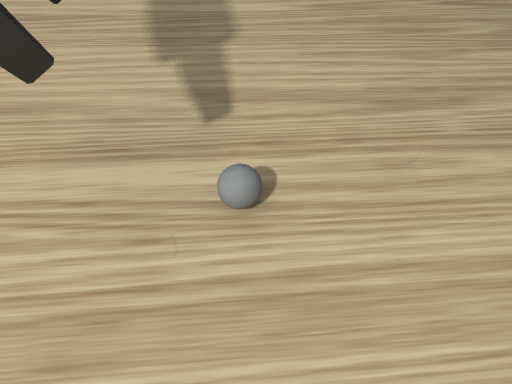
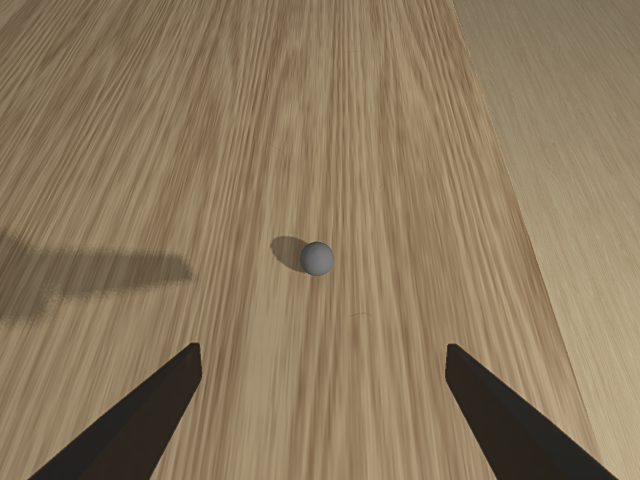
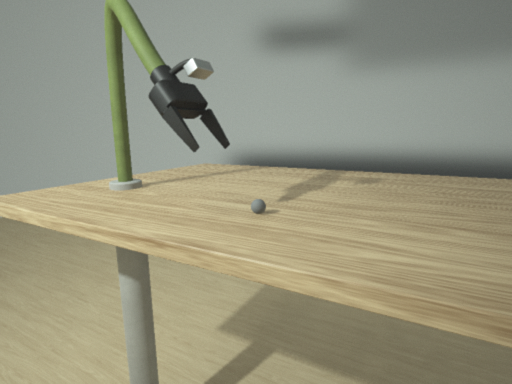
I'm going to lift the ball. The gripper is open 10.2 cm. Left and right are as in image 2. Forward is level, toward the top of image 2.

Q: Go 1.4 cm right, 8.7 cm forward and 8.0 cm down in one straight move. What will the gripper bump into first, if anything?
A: Nothing
